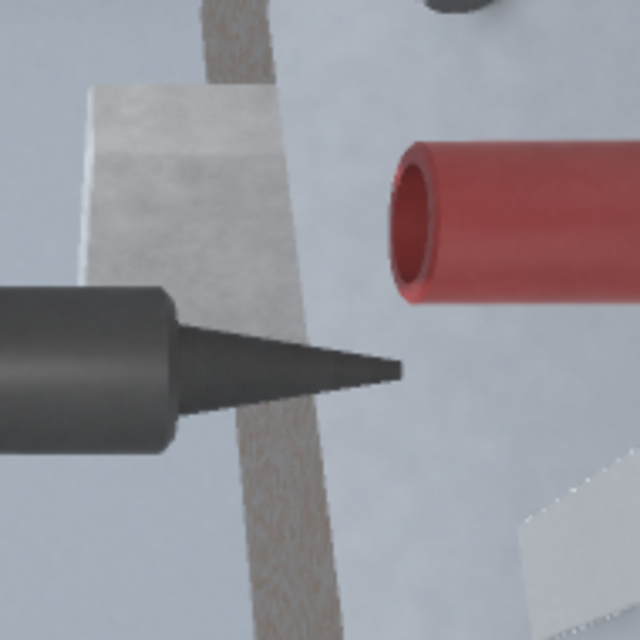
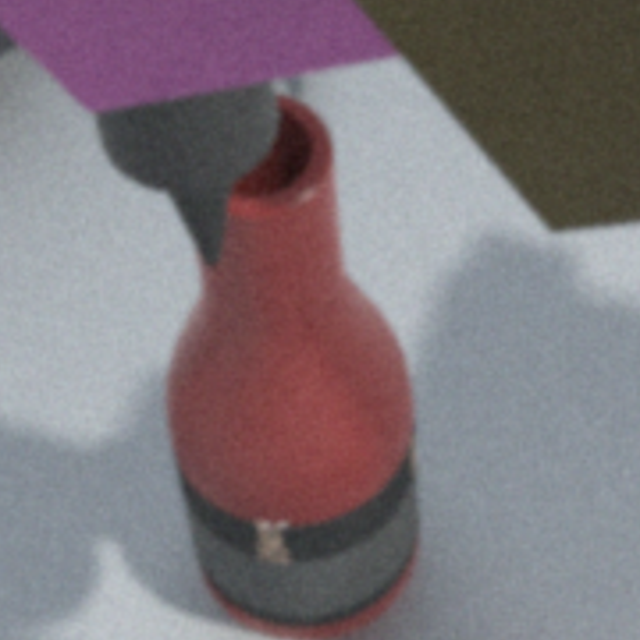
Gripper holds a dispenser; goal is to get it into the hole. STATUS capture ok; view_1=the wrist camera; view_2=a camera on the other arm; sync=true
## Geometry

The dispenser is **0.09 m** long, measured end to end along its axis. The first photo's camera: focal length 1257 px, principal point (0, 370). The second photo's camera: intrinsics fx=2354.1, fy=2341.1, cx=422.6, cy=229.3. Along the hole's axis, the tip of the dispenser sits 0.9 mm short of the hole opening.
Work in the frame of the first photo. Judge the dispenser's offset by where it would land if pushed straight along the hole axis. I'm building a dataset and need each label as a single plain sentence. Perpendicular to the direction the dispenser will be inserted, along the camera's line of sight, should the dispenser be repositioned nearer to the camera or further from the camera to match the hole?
It should be repositioned further from the camera.
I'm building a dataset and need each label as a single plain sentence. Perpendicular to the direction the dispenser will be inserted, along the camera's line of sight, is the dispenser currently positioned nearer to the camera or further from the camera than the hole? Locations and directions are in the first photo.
It is positioned nearer to the camera.
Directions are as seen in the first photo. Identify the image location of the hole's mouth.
(409, 223)
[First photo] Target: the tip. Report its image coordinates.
(400, 370)
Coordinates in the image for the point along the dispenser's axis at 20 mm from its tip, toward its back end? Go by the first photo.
(162, 370)
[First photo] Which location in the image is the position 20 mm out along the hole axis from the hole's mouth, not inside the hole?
(172, 224)
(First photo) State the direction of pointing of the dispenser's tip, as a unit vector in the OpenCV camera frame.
[1.00, 0.00, -0.02]
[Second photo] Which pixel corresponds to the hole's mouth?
(255, 150)
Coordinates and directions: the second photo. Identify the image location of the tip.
(211, 258)
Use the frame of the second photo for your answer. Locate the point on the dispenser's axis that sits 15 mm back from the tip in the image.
(194, 158)
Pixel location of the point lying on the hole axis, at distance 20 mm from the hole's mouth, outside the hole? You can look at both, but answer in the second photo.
(236, 9)
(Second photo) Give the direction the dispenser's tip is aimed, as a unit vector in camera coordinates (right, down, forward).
[0.02, 0.55, 0.84]
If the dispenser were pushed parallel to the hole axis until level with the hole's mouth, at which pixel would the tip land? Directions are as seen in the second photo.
(212, 264)
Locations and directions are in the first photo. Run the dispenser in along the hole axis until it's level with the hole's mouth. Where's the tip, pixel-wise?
(411, 370)
